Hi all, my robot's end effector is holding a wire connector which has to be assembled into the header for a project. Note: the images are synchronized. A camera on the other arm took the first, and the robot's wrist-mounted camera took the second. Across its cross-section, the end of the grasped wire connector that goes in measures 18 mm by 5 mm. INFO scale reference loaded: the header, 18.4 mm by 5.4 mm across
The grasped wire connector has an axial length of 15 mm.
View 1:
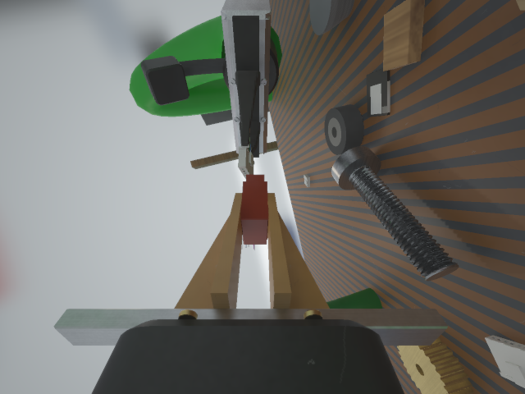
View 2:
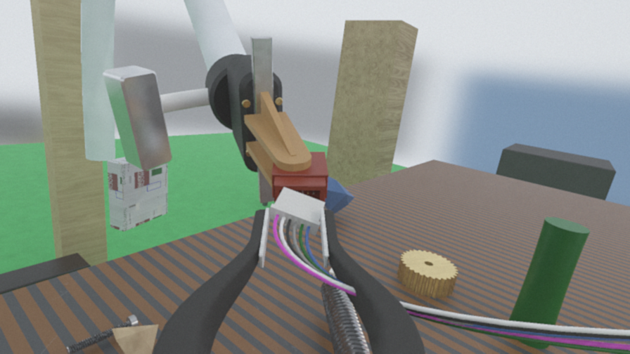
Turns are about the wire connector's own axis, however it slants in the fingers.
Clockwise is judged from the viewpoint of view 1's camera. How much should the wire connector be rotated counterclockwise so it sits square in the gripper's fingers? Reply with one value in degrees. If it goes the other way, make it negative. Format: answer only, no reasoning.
-14
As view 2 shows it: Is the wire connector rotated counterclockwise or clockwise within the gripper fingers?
clockwise
